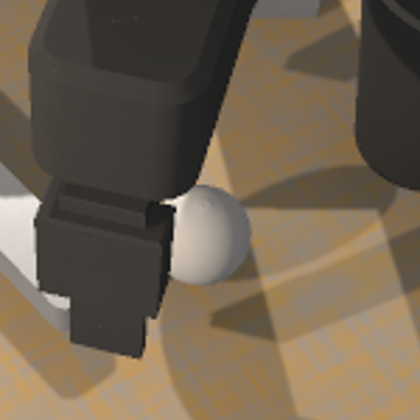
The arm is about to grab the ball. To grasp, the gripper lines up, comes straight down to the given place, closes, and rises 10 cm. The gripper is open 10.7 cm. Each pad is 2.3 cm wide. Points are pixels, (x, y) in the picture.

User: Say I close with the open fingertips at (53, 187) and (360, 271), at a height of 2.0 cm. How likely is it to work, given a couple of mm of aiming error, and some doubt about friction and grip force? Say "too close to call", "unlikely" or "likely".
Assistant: likely
